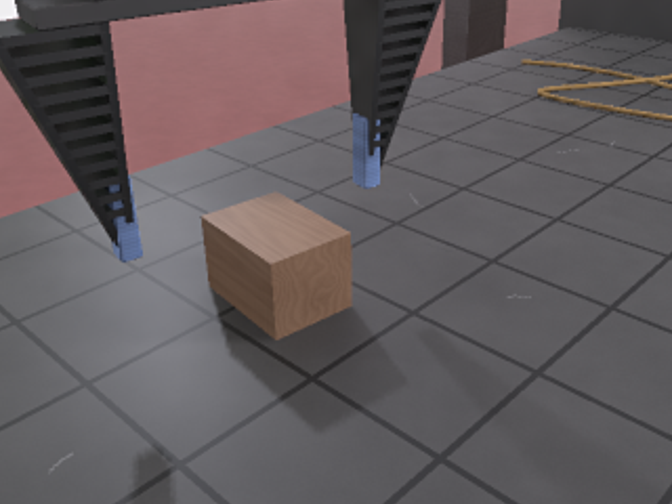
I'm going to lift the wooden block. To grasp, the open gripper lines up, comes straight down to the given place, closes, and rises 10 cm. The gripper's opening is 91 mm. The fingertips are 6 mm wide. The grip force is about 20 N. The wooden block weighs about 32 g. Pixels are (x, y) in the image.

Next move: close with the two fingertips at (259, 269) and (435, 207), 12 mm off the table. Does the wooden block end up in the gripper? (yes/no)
no
